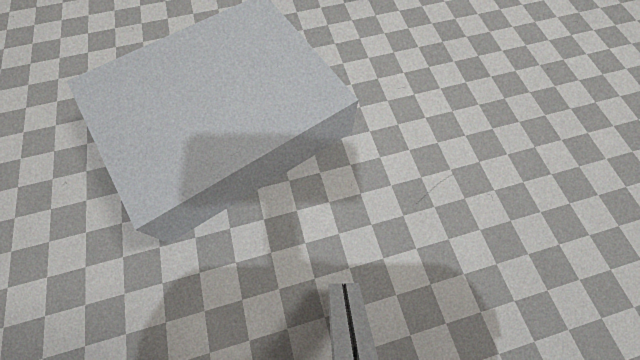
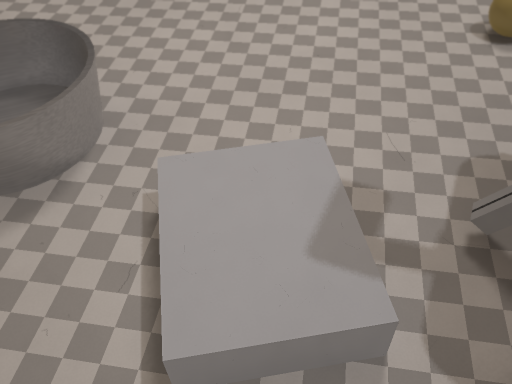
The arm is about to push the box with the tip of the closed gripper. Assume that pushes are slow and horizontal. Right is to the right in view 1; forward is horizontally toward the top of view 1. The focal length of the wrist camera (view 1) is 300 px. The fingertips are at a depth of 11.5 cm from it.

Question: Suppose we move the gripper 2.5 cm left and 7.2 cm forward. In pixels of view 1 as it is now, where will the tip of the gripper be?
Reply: (286, 132)

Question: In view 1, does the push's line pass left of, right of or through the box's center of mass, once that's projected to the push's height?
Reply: Right of it

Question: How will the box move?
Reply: It slides, and turns counterclockwise by about 15° (seen from above).

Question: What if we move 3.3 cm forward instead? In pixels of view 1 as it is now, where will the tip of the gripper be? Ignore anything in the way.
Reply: (341, 212)

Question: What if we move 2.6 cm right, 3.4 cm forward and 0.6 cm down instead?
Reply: (399, 214)

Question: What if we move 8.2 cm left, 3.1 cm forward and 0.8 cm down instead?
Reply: (155, 221)
